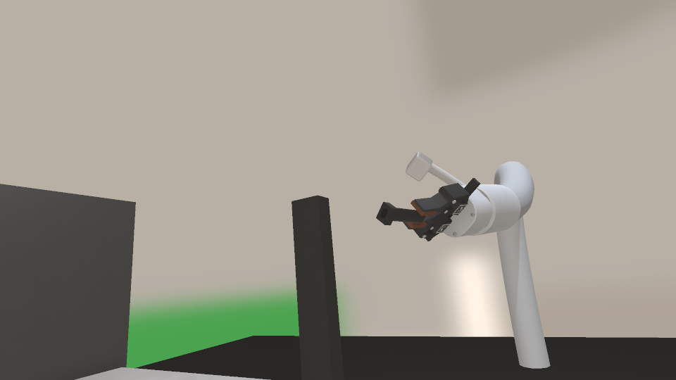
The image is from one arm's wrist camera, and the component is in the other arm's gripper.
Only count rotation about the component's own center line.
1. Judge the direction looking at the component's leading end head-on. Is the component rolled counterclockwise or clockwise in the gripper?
Counterclockwise
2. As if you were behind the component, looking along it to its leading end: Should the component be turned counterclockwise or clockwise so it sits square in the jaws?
Counterclockwise
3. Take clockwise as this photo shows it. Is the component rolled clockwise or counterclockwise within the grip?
Counterclockwise
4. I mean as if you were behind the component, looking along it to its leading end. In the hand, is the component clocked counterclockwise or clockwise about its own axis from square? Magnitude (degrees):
Clockwise, 16 degrees
